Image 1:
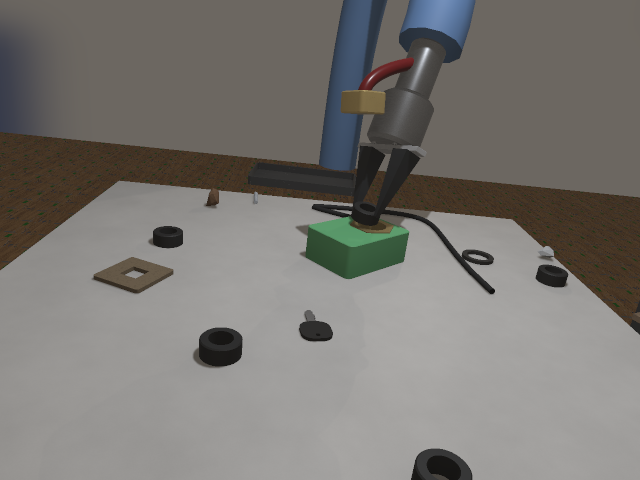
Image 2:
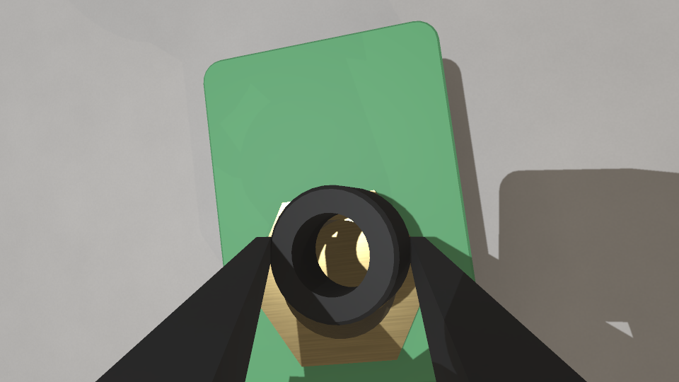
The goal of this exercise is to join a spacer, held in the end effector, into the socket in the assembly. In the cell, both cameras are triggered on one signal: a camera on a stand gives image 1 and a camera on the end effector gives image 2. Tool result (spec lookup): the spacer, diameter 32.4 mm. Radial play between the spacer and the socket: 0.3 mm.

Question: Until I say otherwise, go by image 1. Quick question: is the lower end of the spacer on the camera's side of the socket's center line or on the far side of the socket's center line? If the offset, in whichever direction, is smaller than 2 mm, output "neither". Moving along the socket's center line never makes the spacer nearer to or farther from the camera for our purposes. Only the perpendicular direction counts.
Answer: Camera's side
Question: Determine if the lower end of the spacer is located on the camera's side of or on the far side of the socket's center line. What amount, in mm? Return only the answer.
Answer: Camera's side, 2.8 mm
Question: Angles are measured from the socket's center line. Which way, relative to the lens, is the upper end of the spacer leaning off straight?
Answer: Toward the lens
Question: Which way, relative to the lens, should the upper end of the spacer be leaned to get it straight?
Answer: Away from the lens
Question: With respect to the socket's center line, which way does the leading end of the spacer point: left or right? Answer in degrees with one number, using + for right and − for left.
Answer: -7.4
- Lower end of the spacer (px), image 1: (364, 218)
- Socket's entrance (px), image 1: (372, 225)
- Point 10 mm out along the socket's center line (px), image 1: (373, 216)
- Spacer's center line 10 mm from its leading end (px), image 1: (366, 210)
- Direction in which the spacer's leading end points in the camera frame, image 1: [-0.22, 0.85, 0.49]
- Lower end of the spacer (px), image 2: (349, 249)
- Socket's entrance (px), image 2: (337, 278)
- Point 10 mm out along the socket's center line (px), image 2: (330, 284)
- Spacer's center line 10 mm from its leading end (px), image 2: (335, 253)
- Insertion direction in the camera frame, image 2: [0.17, 0.05, 0.98]
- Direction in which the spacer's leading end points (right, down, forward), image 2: [0.35, 0.04, 0.94]
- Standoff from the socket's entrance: 7.4 mm
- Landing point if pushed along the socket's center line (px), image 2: (353, 247)
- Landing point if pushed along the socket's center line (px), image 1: (363, 224)
